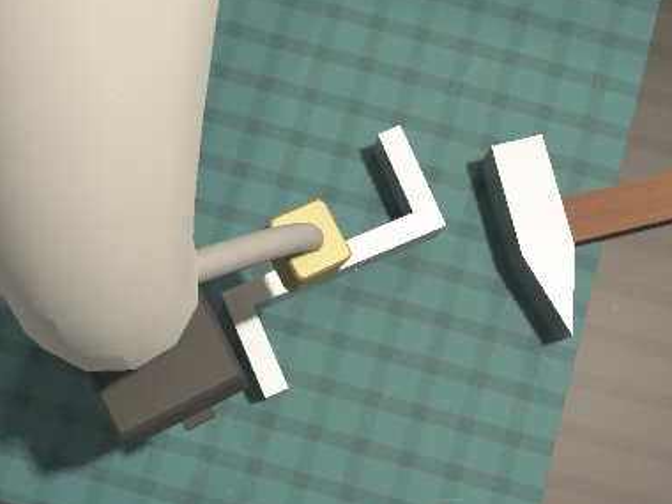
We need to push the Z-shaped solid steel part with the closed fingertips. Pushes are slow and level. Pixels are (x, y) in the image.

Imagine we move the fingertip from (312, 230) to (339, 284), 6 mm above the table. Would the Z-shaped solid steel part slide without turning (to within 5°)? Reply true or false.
true
